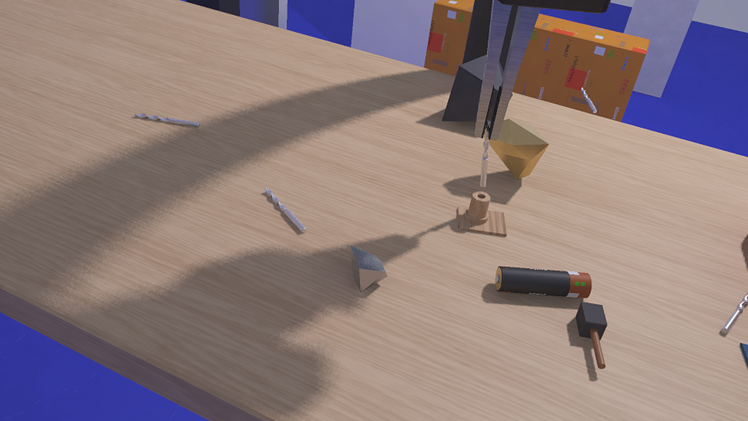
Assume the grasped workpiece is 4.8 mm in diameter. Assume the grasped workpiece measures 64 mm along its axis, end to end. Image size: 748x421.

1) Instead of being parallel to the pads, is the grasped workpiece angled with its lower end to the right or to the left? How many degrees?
Right, 8.1°

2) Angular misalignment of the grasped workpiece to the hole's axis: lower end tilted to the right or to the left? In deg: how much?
Right, 7.3°

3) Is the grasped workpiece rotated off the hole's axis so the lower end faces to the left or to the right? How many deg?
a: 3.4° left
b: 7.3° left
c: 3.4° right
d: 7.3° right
d

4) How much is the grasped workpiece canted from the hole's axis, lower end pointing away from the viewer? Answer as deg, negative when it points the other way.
8.3

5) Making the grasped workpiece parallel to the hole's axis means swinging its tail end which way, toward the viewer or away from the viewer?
Away

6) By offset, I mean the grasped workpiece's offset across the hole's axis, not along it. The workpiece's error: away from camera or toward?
Away from the camera.

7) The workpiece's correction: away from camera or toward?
Toward the camera.
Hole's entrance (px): [481, 196]
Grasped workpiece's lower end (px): [482, 185]
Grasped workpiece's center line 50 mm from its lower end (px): [486, 135]
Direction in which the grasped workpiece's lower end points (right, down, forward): [0.06, 0.75, 0.66]
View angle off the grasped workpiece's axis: 51.3°
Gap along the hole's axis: 1.8 mm
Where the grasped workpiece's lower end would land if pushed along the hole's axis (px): [482, 187]
